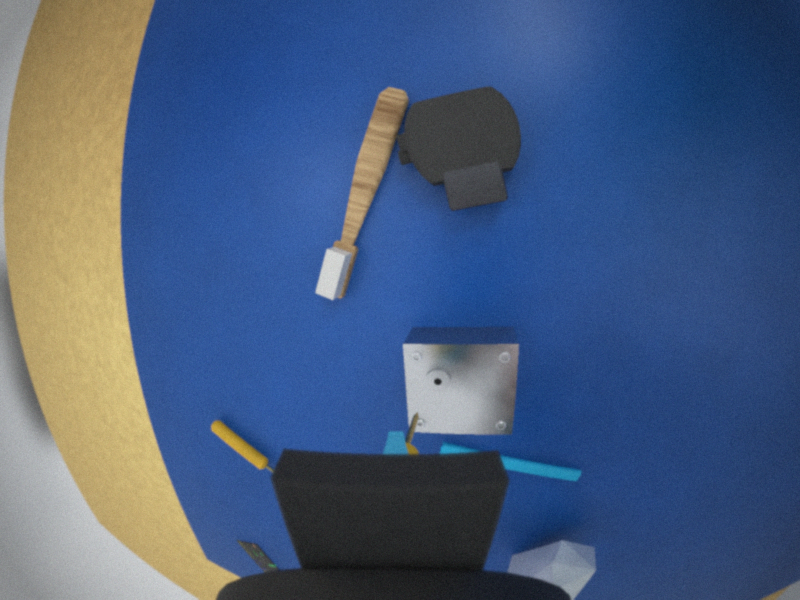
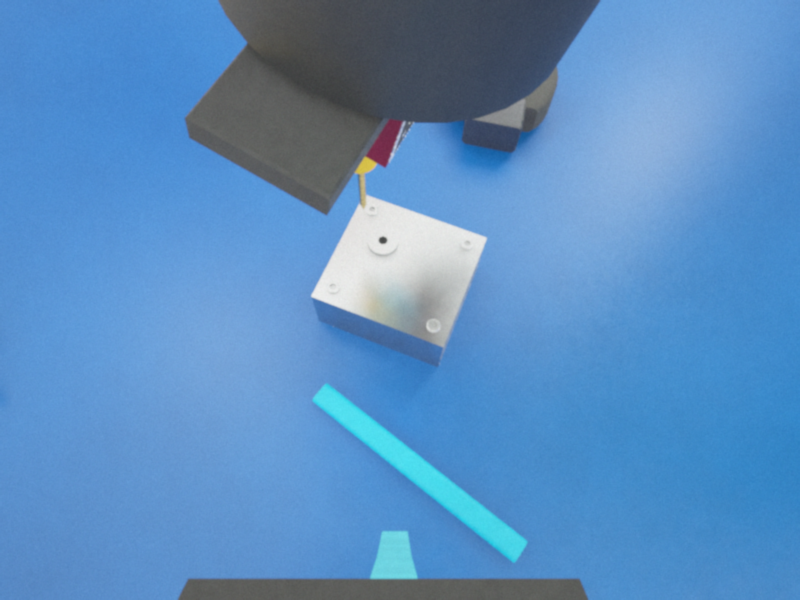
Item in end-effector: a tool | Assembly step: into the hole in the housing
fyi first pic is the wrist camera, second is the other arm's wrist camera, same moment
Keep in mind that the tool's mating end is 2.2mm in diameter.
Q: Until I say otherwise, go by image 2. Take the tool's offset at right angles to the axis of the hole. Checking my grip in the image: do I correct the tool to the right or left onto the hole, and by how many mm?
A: Right, 6 mm
